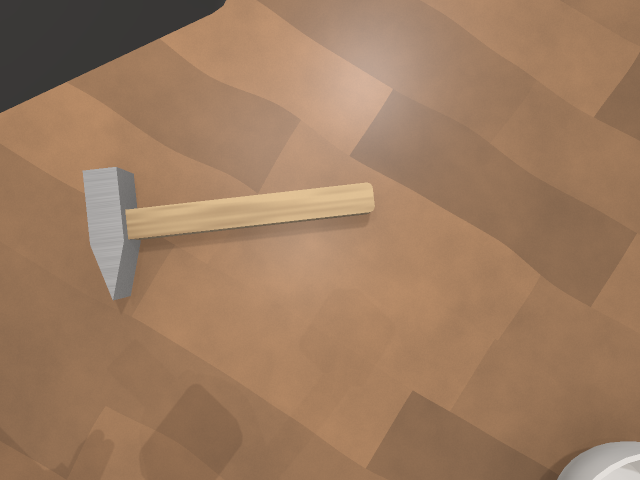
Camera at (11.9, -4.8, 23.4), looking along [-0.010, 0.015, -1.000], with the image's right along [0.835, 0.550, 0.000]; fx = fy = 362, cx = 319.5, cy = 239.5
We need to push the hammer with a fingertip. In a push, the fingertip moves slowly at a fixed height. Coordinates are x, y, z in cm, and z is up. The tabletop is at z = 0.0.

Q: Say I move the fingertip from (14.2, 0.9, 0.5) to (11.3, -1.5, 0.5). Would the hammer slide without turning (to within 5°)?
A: Yes

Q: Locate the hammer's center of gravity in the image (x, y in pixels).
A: (130, 221)
